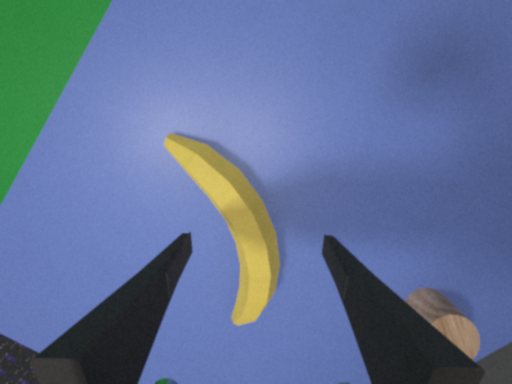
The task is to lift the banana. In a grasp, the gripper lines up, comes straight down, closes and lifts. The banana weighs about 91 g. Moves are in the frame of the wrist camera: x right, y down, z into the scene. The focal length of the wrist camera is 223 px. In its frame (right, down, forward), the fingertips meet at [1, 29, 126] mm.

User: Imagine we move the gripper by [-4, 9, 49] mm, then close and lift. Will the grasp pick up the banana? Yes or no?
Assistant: Yes
